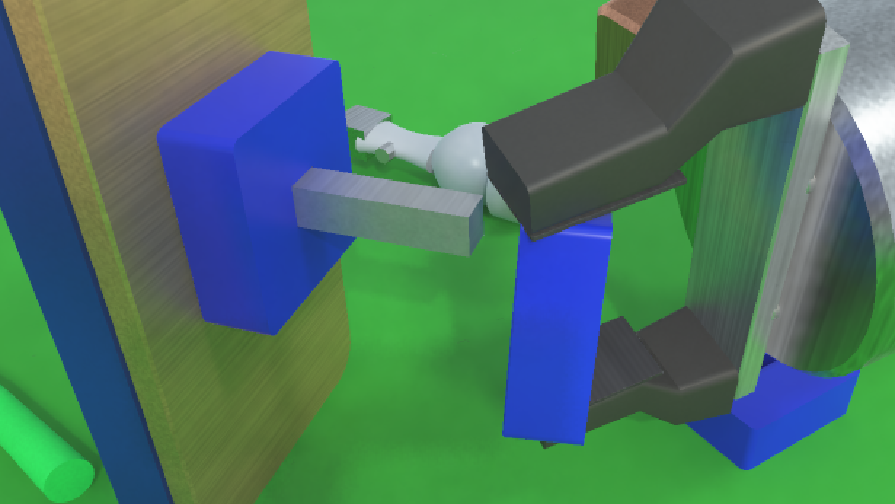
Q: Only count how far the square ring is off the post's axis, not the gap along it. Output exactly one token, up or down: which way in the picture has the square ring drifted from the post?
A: down
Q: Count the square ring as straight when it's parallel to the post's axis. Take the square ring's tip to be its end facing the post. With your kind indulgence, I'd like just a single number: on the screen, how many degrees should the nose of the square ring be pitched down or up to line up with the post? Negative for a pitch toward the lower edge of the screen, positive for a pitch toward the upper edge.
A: +4°
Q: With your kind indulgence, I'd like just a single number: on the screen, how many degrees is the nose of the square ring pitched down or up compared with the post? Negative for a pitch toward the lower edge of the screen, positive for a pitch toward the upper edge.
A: -4°
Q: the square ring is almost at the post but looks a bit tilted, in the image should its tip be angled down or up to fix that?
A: its tip should be angled up.
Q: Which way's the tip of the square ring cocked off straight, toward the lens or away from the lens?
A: Toward
